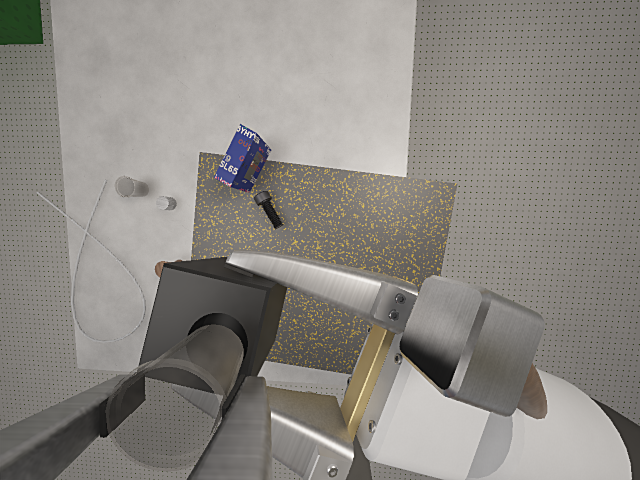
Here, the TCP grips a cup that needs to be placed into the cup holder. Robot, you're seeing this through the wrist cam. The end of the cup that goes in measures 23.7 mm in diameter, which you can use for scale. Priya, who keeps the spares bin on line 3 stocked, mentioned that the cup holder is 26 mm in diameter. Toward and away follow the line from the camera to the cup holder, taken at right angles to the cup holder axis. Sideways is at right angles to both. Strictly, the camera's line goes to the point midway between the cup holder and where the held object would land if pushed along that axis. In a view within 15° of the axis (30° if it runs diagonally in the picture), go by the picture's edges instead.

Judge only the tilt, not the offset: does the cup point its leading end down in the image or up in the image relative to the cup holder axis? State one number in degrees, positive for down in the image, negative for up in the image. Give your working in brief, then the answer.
Leading end at [214, 352]
30 mm back along its center line: [168, 416]
If it were straight, that would be at [162, 403]
The difference has a component of 13.4 px down in the image
At about 3.62 px/mm, that's 13.4 / 3.62 = 3.7 mm
Its tail end leans asin(3.7 / 30) = 7° that way, so its leading end points up in the image
Answer: -7
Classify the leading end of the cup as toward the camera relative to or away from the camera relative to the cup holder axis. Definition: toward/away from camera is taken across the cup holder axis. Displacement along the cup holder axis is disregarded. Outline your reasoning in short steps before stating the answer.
Leading end at [214, 352], cup holder at [216, 344]
Gap along the axis ≈ 1.7 mm
Pushed straight in, it lands at [216, 350]
Its miss has a component of 4.8 px away from the camera
Scale that way ≈ 2.41 px/mm
Offset = 4.8 / 2.41 = 2.0 mm
Answer: Away
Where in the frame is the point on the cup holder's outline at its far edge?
[194, 365]
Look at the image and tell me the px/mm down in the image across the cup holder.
2.4
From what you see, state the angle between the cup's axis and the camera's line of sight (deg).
37°
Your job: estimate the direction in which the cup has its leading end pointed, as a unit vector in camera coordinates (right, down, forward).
[-0.04, -0.09, 0.99]
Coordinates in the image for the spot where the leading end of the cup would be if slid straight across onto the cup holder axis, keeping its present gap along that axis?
[215, 345]
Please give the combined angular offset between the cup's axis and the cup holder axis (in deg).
8°
